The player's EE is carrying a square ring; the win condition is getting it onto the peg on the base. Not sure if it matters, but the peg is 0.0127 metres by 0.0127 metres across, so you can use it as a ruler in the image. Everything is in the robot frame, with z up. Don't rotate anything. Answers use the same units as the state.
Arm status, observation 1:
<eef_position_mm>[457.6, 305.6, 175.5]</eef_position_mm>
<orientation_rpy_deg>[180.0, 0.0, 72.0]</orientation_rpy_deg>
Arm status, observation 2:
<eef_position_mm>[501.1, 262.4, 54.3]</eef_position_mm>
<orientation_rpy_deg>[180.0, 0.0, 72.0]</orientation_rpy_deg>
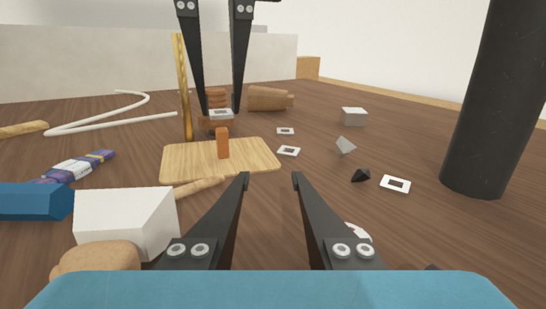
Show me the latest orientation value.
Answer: [180.0, 0.0, 72.0]
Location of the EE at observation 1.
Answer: [457.6, 305.6, 175.5]
